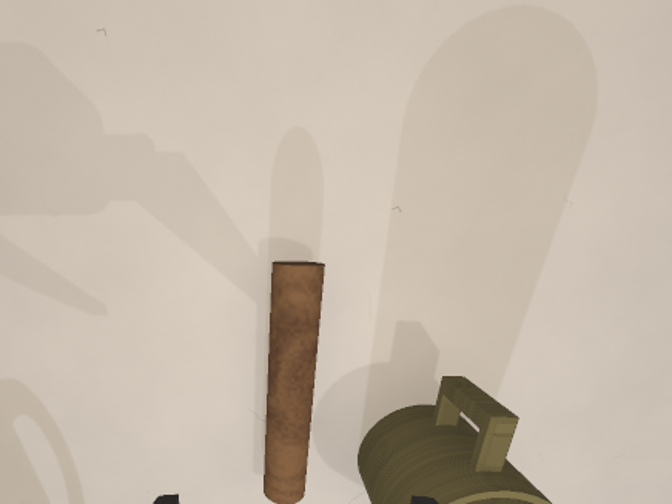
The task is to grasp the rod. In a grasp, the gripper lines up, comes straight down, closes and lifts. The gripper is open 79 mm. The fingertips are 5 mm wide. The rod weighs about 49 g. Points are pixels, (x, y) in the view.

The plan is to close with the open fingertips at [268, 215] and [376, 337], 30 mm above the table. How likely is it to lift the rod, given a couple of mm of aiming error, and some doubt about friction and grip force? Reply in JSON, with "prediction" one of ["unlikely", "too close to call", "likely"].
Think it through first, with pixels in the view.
Way in: clear.
Between the pads: nothing. They close 3 mm short of it.
Answer: {"prediction": "unlikely"}
